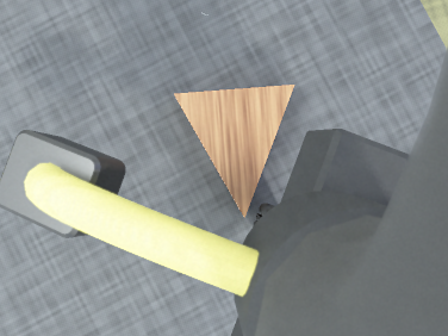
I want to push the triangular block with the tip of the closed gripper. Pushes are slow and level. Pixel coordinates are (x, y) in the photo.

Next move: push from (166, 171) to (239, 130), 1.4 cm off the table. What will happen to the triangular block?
It slides along with almost no turn.
